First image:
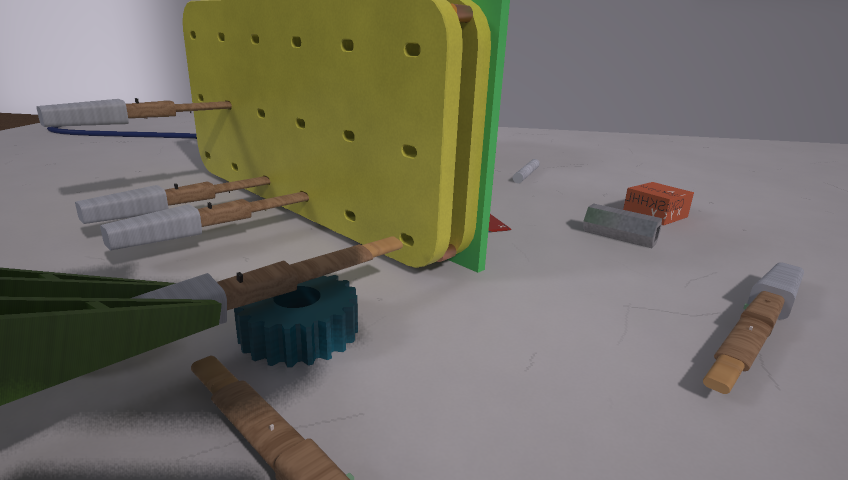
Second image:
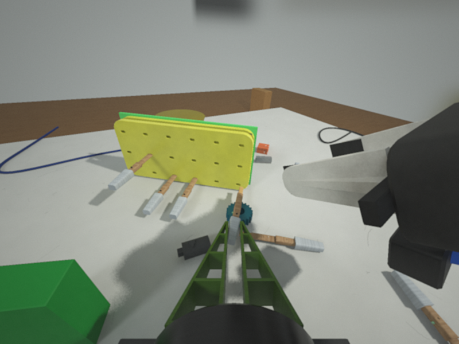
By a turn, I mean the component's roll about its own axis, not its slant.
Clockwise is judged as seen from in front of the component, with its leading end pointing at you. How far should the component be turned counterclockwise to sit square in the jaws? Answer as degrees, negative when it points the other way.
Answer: -14

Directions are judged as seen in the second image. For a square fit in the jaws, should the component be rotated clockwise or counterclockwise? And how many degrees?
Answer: Counterclockwise, 14°
